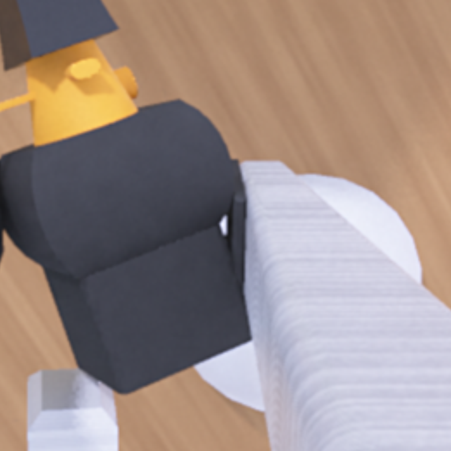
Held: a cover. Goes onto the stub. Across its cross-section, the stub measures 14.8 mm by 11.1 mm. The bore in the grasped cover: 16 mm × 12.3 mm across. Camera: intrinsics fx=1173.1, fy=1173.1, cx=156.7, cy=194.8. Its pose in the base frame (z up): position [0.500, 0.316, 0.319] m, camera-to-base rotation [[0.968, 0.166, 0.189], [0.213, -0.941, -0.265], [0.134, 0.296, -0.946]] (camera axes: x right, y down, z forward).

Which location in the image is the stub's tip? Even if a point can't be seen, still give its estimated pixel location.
(70, 388)
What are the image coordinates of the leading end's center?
(164, 353)
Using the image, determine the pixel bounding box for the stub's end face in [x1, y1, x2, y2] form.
[41, 367, 101, 411]
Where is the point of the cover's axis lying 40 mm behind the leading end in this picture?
(59, 52)
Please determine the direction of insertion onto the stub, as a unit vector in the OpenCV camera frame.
[0.00, 0.95, 0.32]
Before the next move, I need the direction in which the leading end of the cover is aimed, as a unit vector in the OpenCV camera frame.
[0.32, 0.94, 0.11]
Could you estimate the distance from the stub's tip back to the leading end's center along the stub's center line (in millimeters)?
5.8 mm
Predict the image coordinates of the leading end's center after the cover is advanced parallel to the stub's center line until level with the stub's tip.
(164, 395)
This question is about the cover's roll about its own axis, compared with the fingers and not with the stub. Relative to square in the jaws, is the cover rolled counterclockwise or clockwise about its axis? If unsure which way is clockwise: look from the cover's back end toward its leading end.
Counterclockwise
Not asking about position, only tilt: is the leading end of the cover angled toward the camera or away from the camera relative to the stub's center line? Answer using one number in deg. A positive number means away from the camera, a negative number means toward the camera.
-12
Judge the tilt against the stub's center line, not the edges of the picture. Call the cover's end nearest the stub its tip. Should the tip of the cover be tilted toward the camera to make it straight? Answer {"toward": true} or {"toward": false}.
{"toward": false}
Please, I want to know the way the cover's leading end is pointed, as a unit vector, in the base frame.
[0.49, -0.85, 0.22]
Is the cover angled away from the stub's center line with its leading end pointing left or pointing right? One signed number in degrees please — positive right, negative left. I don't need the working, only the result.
+18
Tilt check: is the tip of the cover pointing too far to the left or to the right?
right
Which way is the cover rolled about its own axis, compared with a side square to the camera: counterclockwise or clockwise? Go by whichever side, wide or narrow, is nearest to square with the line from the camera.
Counterclockwise
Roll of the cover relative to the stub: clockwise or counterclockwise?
Counterclockwise
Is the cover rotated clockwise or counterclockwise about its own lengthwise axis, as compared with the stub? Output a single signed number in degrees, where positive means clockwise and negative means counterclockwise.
-15
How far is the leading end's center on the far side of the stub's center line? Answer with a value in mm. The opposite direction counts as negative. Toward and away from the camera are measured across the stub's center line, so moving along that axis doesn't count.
-2.3
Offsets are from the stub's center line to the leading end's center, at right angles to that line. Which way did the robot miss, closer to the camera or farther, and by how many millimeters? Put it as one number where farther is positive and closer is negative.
-2.3 mm
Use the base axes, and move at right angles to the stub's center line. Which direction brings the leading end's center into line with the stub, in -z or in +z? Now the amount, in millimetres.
-z, 3.4 mm
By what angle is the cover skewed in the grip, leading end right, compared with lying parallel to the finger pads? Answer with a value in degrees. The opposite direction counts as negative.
+19
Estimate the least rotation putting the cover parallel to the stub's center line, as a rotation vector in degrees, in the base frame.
[13, 3, -17]
